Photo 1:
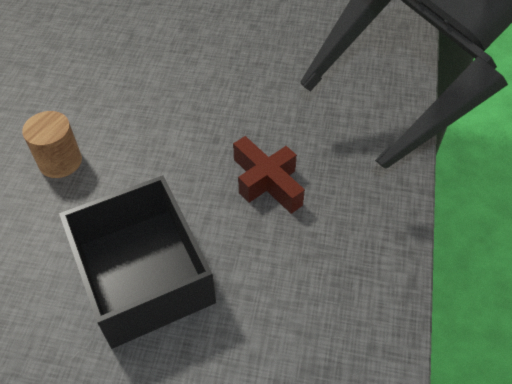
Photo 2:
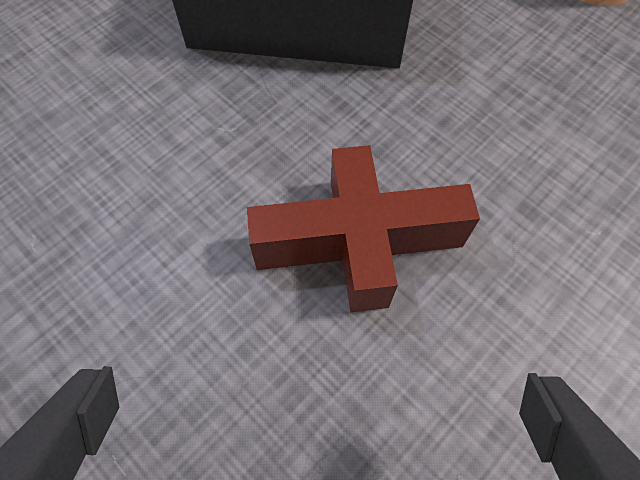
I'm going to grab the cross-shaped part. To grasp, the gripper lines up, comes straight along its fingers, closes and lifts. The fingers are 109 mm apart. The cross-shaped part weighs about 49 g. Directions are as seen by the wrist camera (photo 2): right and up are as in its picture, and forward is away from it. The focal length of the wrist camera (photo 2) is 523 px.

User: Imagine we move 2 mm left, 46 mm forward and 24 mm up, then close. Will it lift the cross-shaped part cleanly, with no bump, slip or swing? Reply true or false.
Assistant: false

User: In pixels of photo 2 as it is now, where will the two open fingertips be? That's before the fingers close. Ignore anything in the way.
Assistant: [162, 283] and [468, 287]

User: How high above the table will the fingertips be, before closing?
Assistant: 26 mm

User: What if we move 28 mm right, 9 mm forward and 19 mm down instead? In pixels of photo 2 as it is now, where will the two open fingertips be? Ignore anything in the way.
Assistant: [227, 444] and [608, 451]
